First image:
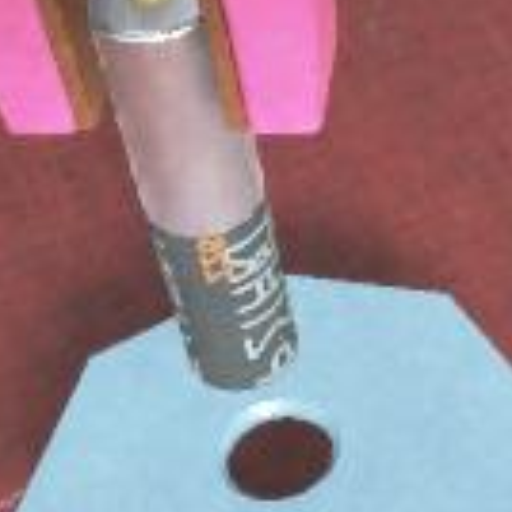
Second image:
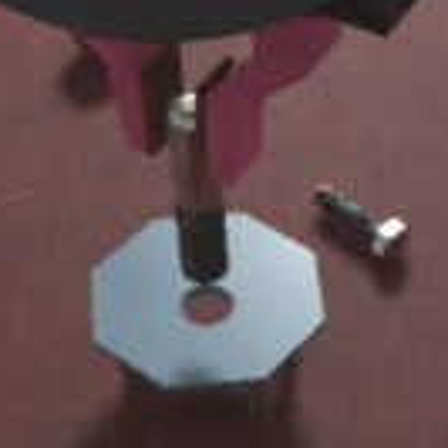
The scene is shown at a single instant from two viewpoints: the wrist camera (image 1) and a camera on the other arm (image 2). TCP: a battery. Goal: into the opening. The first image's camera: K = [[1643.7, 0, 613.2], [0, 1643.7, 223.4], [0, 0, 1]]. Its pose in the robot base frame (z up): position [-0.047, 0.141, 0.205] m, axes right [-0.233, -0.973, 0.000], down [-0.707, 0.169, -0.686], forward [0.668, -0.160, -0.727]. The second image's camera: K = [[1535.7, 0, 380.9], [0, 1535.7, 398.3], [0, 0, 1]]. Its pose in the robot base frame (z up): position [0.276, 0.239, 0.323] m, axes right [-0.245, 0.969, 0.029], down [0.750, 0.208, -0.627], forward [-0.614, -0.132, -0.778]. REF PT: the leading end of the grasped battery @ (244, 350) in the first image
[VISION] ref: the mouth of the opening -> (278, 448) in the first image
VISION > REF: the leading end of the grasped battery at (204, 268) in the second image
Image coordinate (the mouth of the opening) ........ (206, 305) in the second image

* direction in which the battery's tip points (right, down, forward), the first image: [0.00, 0.69, 0.73]
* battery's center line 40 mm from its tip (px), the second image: (192, 126)
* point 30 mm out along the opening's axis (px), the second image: (198, 208)
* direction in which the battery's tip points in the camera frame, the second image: [-0.03, 0.63, 0.78]
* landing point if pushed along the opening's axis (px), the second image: (208, 311)
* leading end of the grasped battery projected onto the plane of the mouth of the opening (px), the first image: (266, 436)

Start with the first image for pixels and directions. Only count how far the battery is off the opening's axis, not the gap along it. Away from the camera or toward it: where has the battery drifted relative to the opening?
Away from it

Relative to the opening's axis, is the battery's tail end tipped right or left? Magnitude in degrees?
0.0°
